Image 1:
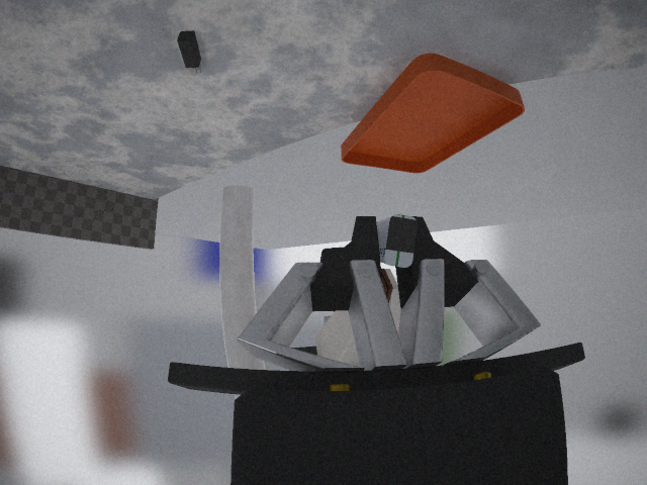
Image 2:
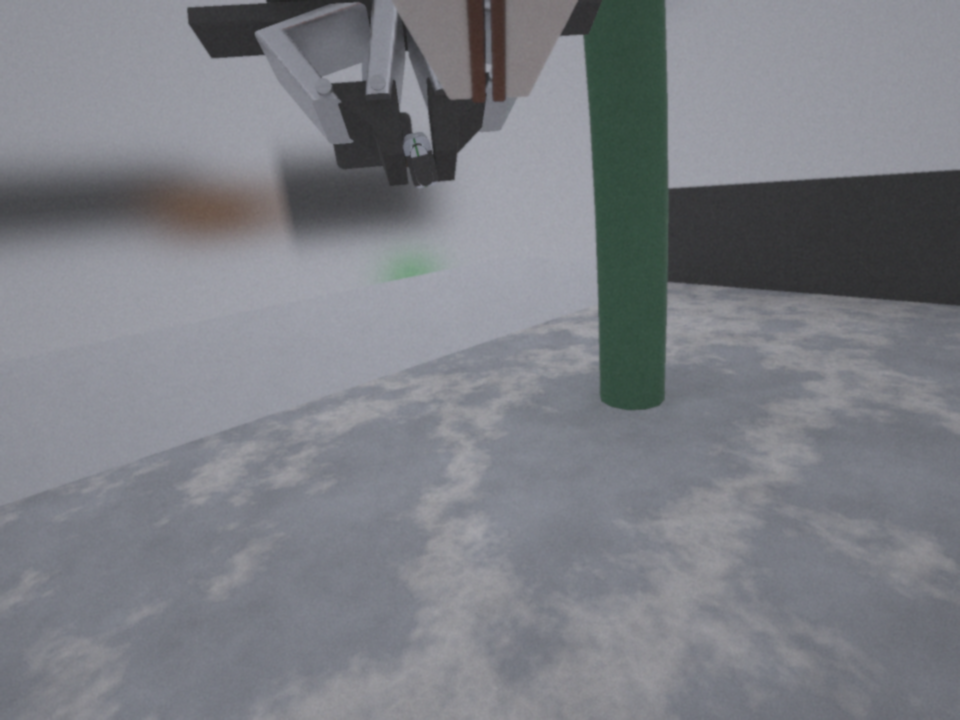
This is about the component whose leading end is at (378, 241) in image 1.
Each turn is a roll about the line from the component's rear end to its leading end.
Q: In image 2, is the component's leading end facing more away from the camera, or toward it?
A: Toward

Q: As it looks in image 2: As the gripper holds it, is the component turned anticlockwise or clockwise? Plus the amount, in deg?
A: Anticlockwise, 9°

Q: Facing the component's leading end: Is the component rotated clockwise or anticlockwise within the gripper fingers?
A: Anticlockwise
